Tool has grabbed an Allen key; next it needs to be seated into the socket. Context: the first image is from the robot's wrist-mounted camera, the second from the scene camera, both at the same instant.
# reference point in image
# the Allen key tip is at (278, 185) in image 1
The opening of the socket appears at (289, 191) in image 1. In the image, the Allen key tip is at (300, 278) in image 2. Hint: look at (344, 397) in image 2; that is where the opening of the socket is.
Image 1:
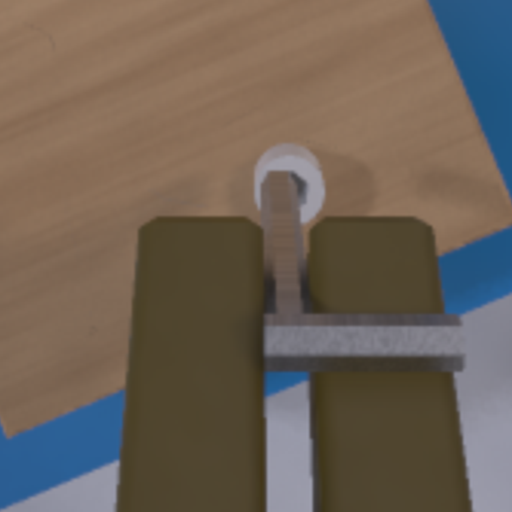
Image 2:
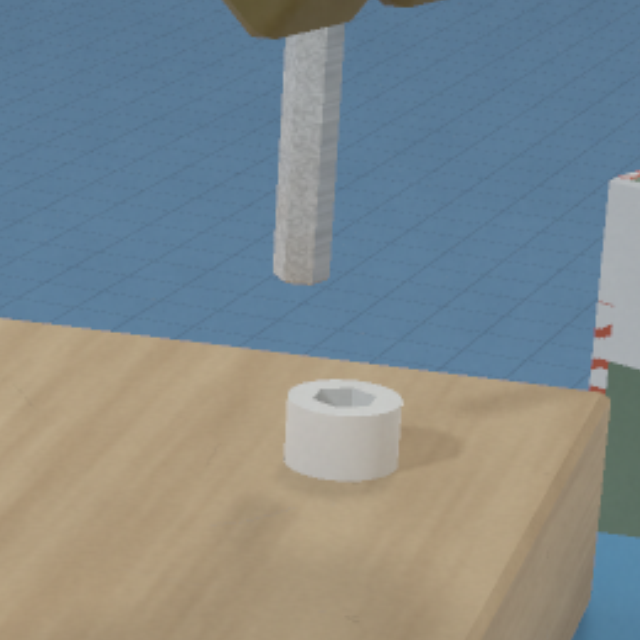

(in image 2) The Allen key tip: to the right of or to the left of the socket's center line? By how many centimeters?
0.4 cm left

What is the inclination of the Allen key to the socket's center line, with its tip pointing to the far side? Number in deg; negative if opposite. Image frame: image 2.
0.0

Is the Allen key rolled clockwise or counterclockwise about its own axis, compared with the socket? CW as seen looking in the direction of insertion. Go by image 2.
clockwise

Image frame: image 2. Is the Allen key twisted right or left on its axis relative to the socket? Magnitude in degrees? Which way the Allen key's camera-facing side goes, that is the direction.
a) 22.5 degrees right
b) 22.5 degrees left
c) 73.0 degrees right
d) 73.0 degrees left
b

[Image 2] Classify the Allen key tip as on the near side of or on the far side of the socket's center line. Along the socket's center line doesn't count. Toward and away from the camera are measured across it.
far side

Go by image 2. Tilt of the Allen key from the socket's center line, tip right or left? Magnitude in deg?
0.0 degrees
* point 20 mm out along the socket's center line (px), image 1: (295, 249)
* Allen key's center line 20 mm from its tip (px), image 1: (283, 246)
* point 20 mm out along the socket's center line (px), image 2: (360, 152)
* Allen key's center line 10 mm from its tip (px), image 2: (308, 154)
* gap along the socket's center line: 0.9 cm
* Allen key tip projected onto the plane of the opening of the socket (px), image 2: (294, 391)
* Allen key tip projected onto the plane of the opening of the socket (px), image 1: (276, 161)
